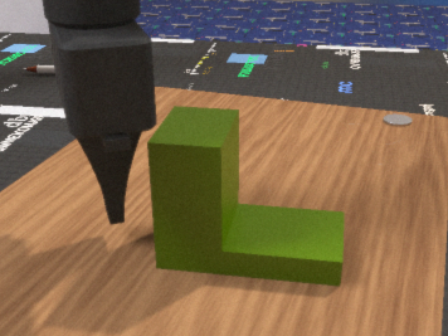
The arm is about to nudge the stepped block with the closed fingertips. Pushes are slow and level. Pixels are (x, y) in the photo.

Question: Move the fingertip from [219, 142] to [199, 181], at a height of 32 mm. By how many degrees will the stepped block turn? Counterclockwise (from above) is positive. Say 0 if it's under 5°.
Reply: 25
